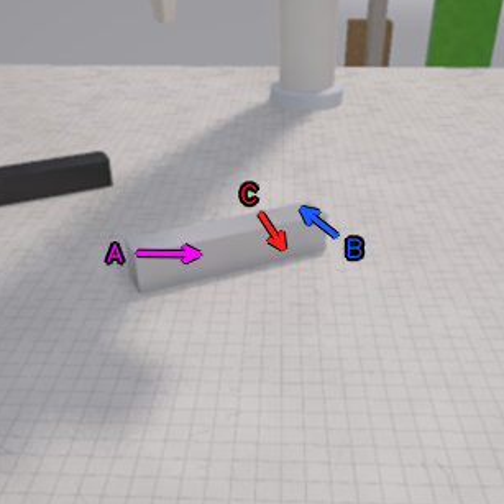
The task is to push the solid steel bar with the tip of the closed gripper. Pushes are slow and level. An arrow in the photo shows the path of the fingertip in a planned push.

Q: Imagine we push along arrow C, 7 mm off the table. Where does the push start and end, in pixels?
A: From (261, 214) to (282, 247)

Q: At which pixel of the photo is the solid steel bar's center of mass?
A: (230, 244)

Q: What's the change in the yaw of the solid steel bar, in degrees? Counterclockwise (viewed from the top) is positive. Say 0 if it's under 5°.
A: -21
